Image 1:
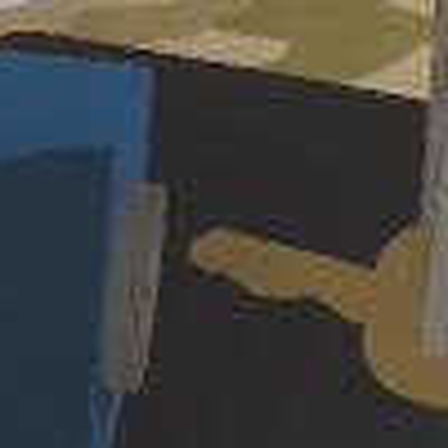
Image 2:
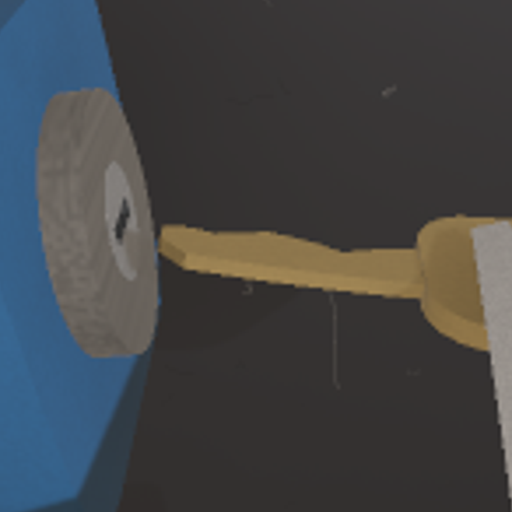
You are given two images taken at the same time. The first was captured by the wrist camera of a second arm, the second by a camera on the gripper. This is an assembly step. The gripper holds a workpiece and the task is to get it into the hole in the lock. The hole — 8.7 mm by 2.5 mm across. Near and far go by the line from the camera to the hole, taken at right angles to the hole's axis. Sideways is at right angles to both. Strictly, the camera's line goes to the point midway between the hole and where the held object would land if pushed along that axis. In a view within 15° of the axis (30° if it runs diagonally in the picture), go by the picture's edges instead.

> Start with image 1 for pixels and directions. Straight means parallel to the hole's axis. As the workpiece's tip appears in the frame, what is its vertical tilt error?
Tip tilted up

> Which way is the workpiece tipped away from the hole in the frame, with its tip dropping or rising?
rising

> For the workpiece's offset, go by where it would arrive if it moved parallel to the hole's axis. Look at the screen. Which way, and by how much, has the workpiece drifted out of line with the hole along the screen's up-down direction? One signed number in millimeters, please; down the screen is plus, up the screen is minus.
-6.3 mm

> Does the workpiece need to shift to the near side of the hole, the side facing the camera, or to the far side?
far

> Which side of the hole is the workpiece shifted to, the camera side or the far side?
The camera side, 2.5 mm.

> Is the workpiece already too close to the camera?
Yes

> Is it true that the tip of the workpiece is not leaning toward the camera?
Yes
